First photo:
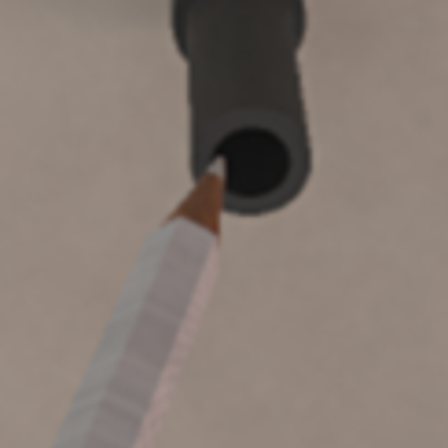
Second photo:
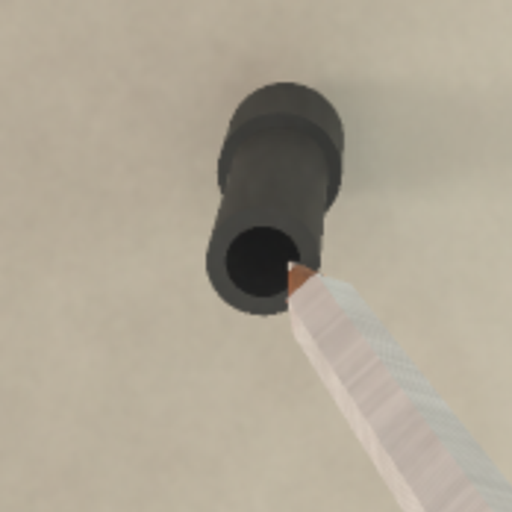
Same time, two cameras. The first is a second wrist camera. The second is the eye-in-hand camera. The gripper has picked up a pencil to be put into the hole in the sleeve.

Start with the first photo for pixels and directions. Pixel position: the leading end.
(221, 161)

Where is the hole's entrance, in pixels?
(250, 162)

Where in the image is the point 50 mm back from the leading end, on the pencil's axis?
(116, 414)

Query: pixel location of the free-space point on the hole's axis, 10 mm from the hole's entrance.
(254, 203)

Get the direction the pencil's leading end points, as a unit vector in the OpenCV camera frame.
[0.30, -0.52, 0.80]

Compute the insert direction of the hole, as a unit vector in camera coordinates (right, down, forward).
[0.09, -0.49, 0.87]

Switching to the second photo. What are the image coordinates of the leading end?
(291, 265)

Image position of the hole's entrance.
(263, 261)

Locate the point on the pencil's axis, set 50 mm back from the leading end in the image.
(379, 389)

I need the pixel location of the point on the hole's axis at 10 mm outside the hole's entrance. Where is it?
(258, 287)

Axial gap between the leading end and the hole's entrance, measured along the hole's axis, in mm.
0.6 mm

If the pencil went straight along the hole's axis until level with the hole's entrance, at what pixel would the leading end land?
(291, 263)

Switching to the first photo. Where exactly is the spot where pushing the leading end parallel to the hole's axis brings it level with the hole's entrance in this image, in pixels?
(220, 159)

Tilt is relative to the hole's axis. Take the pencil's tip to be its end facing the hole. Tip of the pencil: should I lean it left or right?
Left.

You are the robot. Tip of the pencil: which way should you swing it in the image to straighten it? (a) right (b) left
b

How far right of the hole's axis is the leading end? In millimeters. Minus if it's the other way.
-3.4

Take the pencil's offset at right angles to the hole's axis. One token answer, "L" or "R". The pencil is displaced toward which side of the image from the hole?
L

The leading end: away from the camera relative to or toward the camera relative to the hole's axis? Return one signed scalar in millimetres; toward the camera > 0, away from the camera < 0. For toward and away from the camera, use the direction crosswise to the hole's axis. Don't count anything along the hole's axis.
0.8

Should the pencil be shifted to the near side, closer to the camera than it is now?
No

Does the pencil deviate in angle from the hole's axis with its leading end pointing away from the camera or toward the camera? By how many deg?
Toward, 1°

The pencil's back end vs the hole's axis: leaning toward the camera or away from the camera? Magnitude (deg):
Away, 1°
